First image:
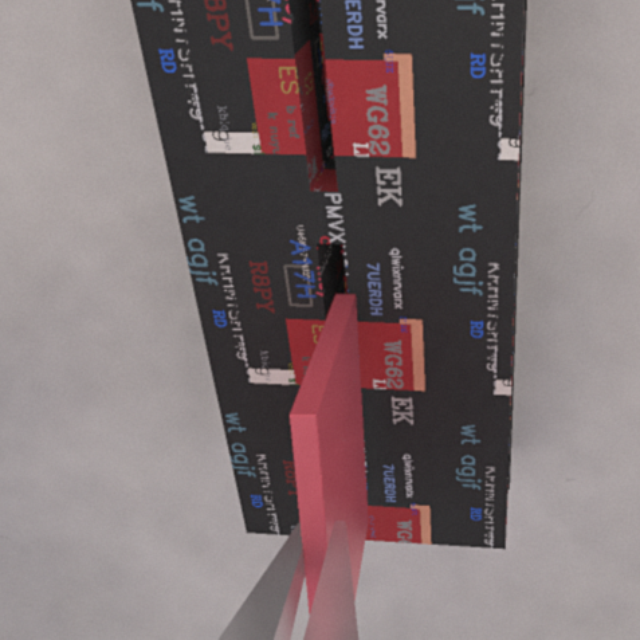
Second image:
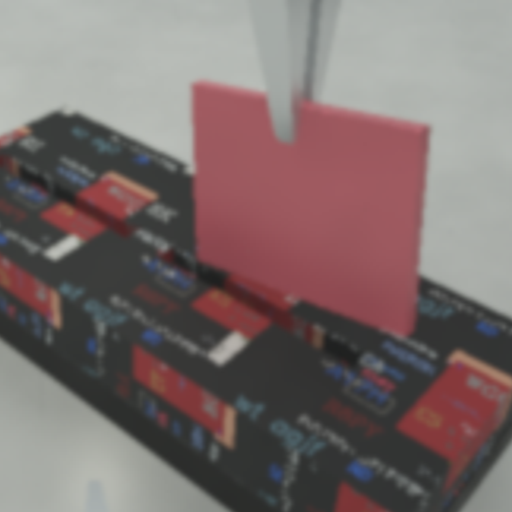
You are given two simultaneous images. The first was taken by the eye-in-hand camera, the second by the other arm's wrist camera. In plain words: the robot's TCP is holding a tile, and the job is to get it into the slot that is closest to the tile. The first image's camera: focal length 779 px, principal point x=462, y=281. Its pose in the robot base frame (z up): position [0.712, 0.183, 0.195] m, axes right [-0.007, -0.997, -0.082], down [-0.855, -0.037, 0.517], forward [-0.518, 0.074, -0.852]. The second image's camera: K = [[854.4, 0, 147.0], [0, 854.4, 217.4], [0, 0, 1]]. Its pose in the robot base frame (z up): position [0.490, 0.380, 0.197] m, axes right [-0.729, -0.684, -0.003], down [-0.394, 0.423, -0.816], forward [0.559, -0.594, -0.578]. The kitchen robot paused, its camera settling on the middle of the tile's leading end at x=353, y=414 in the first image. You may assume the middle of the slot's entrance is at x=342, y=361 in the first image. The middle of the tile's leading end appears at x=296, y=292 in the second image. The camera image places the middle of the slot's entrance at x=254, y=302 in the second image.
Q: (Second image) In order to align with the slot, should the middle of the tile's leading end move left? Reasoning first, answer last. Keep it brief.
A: Leading end at x=296, y=292, slot at x=254, y=302
Gap along the axis ≈ 7.8 mm
Pushed straight in, it lands at x=293, y=313
Its miss has a component of 40.1 px right
Scale that way ≈ 3.64 px/mm
Offset = 40.1 / 3.64 = 11.0 mm
So: yes
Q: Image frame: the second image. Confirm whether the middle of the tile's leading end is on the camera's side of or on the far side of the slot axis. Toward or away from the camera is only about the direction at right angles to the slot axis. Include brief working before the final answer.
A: The second image: leading end at x=296, y=292, slot at x=254, y=302
The first image: leading end at x=353, y=414, slot at x=342, y=361
Let g be the gap along the axis, d the offset away from the second image's camera, and s the offset to the right in the second image
s ≈ 11.0 mm
In the second image it looks 3.9 mm out along the axis: 0.76 g + 0.65 d - 0.02 s = 3.9
In the first image it looks 11.8 mm out along the axis: 0.63 g - 0.61 d + 0.47 s = 11.8
Solving: g = 7.8 mm, d = -2.8 mm
So: camera's side
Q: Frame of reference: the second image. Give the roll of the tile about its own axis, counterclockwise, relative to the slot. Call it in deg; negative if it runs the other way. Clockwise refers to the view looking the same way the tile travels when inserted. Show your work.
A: Across its leading end, its midline runs from x=202, y=257 to x=409, y=334
Matched to the slot, that would run from x=202, y=257 to x=409, y=334
So it's rolled about 0°
So: 0
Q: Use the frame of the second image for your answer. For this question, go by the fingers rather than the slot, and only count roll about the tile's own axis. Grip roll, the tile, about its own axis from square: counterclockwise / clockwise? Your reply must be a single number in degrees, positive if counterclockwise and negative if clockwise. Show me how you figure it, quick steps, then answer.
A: Across its leading end, its midline runs from x=202, y=257 to x=409, y=334
Square in the fingers, that would run from x=202, y=257 to x=409, y=334
So it's rolled about 0°
So: 0
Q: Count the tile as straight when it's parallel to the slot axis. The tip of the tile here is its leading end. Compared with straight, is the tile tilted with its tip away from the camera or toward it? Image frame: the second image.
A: It's tilted with its tip toward the camera.
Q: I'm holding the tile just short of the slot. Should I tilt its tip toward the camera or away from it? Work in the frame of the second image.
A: Away from the camera.
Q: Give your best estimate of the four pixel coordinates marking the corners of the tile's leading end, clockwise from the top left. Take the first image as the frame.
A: x=336, y=294, x=355, y=294, x=368, y=521, x=351, y=521
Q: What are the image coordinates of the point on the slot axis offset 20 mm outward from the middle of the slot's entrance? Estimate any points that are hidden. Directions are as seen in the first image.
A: x=324, y=413
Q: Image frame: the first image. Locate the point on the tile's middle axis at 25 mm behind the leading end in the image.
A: x=338, y=474
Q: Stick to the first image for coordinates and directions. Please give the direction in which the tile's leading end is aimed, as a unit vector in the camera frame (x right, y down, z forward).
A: [0.00, -0.38, 0.93]
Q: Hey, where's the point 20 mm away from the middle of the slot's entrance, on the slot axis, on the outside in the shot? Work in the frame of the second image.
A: x=260, y=245
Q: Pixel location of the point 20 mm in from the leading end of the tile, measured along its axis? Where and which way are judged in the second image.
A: x=297, y=225
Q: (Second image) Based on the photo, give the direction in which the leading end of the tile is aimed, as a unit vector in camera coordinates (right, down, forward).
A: [0.06, 0.90, 0.43]
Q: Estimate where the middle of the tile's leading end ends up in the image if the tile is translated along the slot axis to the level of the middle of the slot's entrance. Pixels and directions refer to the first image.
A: x=359, y=395
